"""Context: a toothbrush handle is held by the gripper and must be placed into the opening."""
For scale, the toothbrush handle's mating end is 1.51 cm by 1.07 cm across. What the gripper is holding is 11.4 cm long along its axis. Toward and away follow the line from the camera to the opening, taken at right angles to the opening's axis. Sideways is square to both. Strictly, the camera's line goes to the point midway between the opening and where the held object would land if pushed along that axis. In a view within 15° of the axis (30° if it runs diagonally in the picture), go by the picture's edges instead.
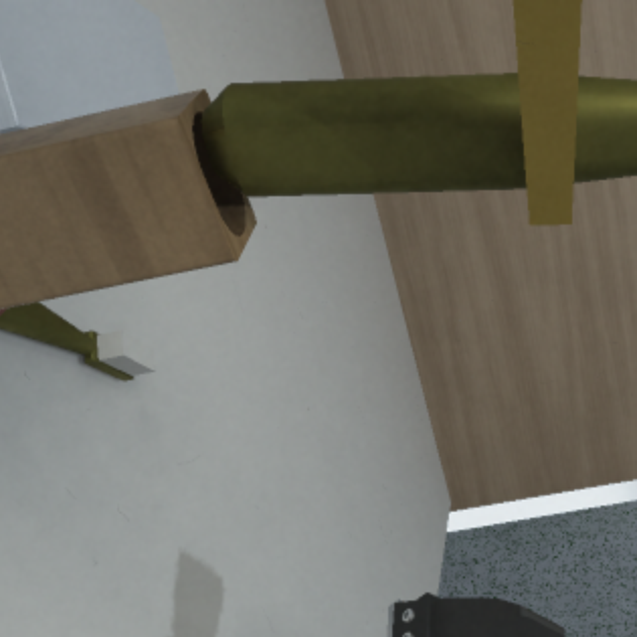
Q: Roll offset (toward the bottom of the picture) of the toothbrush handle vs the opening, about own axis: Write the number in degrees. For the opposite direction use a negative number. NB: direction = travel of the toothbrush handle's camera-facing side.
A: 6

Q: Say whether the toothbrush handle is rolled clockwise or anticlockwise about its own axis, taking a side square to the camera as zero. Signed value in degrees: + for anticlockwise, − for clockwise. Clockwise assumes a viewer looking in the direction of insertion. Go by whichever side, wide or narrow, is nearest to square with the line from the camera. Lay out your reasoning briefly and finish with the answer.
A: Across its leading end, its midline runs from (204, 110) to (222, 174)
Square to the camera, that would run from (208, 107) to (219, 177)
So it's rolled about 22° anticlockwise
Final answer: 22

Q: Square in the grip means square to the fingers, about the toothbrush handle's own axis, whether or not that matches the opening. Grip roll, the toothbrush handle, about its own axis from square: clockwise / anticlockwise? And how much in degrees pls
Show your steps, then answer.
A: Across its leading end, its midline runs from (204, 110) to (222, 174)
Square in the fingers, that would run from (202, 114) to (224, 169)
So it's rolled about 14° clockwise
Final answer: Clockwise, 14°

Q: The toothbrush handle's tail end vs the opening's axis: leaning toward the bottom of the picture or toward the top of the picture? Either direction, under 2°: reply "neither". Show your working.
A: Leading end at (213, 142)
50 mm back along its center line: (571, 131)
If it were straight, that would be at (565, 66)
The difference has a component of 64.3 px toward the bottom of the picture
At about 8.0 px/mm, that's 64.3 / 8.0 = 8.0 mm
Its tail end leans asin(8.0 / 50) = 9° that way, so its leading end points toward the top of the picture
Final answer: Down
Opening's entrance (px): (220, 175)
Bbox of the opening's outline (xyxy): [192, 112, 245, 235]

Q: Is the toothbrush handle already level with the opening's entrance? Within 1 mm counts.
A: Yes
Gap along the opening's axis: 0.9 mm
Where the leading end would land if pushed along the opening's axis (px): (208, 144)
